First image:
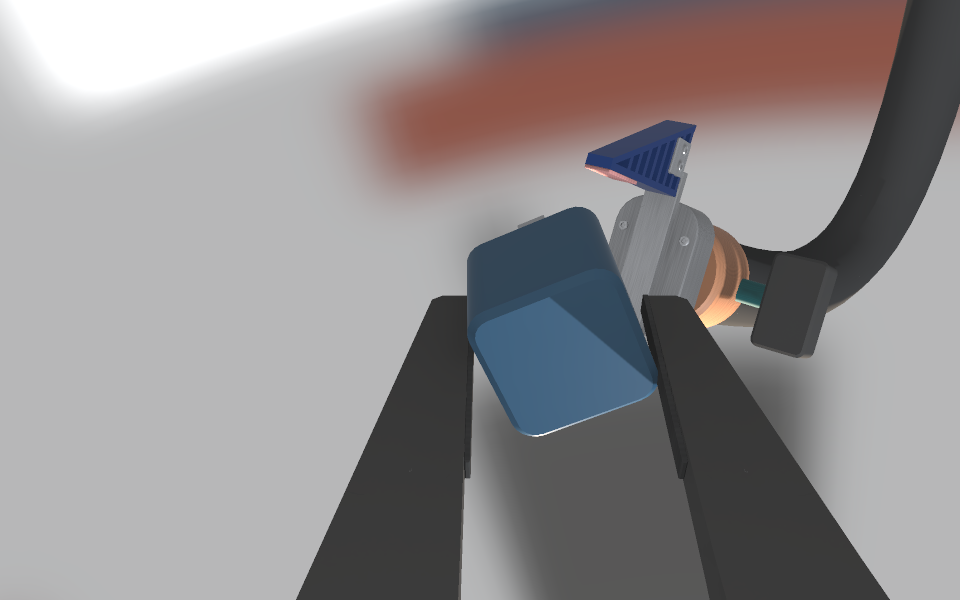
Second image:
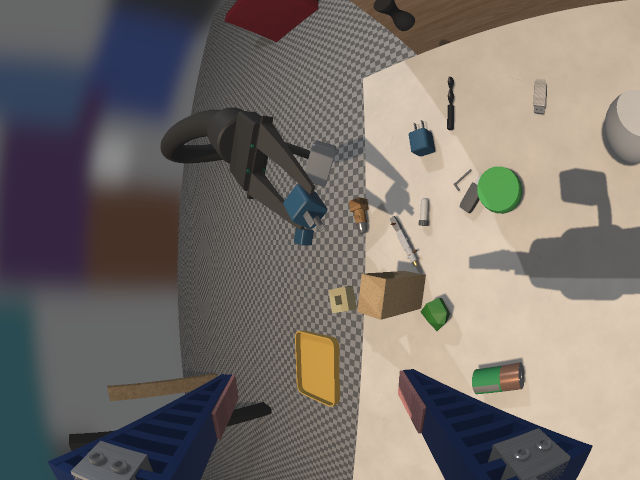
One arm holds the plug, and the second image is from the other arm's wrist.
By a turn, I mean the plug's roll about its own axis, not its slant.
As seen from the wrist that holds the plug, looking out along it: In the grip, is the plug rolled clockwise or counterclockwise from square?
counterclockwise
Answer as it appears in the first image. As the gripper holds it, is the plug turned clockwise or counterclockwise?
counterclockwise
